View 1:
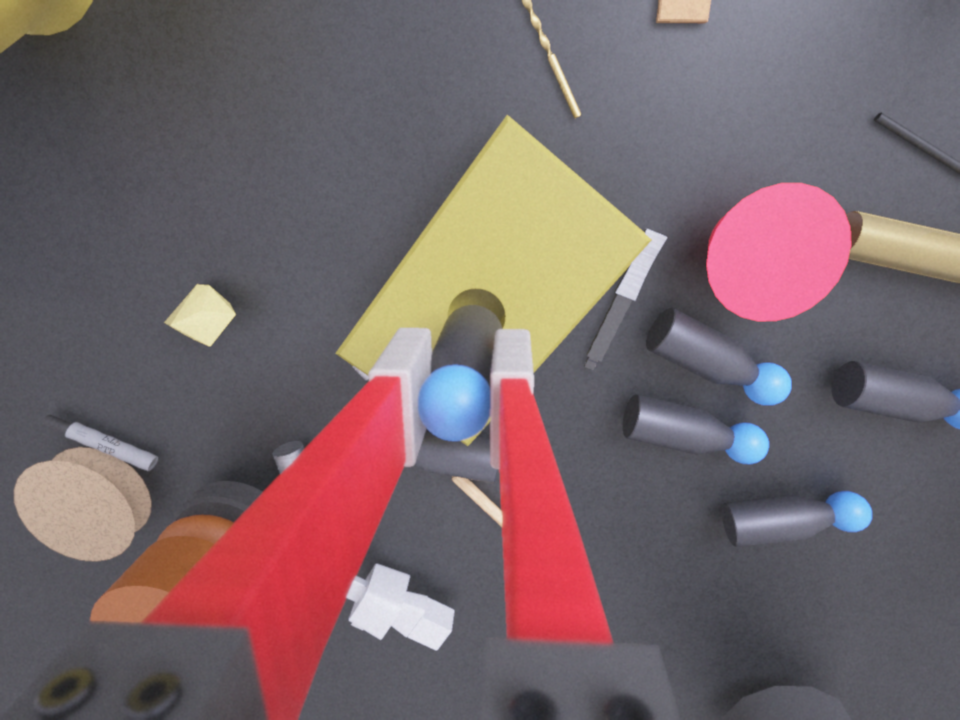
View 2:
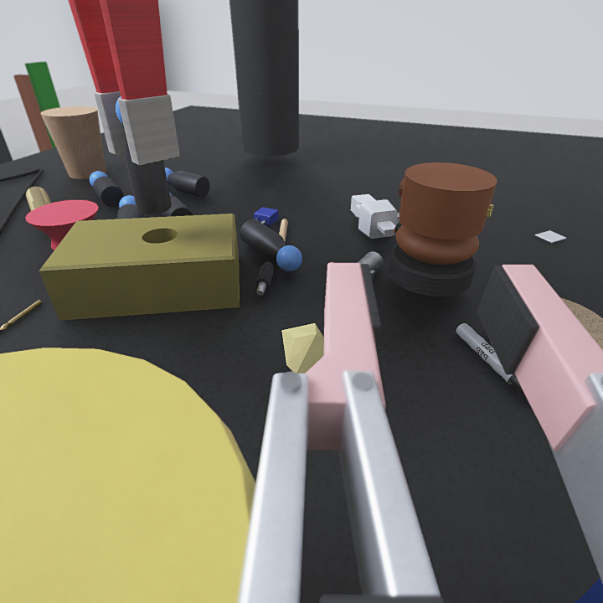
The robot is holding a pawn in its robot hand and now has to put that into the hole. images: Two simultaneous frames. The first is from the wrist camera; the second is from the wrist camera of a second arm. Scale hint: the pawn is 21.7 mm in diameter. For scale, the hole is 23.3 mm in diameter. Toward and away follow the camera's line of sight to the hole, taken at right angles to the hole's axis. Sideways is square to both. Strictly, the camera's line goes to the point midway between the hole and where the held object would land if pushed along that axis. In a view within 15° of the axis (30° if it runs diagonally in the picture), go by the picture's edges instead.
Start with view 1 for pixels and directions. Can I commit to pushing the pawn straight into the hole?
Yes. It's lined up and straight, so push it straight in.
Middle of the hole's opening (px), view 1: (476, 316)
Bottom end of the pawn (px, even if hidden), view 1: (472, 333)
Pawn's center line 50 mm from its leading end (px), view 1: (458, 390)
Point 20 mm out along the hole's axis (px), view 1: (472, 332)
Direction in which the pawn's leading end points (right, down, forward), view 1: [0.06, -0.35, 0.94]
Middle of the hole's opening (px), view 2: (159, 235)
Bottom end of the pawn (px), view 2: (154, 207)
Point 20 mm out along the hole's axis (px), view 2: (154, 207)
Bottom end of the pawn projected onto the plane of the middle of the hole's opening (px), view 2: (160, 235)
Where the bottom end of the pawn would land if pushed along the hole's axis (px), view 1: (476, 317)
